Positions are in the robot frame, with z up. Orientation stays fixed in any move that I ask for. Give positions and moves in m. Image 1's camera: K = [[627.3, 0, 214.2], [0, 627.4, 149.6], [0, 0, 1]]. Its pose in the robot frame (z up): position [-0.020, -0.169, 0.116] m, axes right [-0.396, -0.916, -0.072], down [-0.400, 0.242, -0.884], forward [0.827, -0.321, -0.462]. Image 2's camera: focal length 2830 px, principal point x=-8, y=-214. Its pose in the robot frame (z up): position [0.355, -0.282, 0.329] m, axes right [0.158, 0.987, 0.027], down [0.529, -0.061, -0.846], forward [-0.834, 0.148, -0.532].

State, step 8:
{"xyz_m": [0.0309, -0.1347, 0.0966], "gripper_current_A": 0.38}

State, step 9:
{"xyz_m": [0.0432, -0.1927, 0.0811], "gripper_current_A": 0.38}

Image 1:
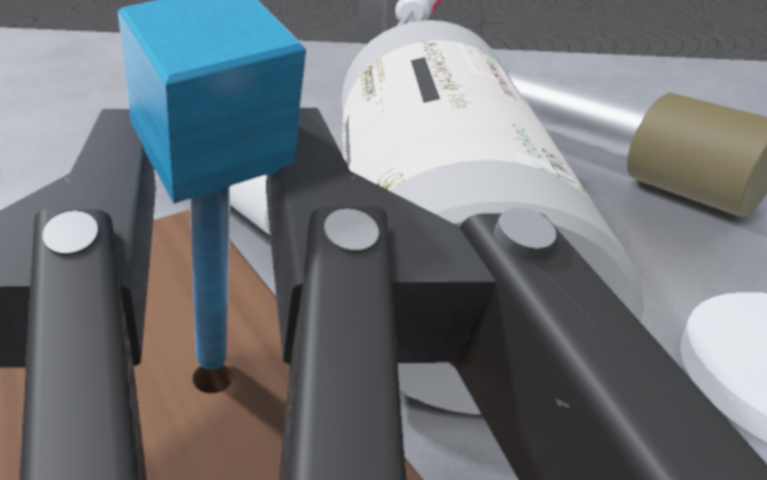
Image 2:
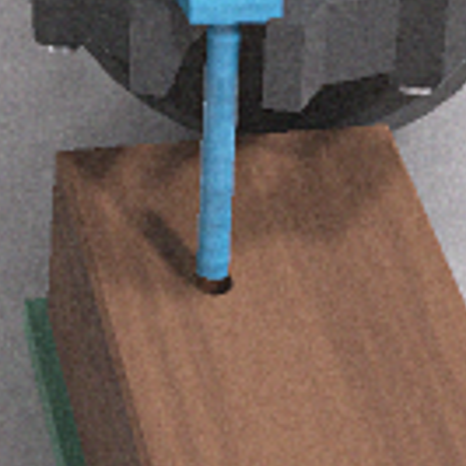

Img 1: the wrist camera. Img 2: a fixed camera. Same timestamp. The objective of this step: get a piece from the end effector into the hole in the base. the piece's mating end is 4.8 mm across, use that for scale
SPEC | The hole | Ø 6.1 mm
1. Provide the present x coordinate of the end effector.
0.0432 m
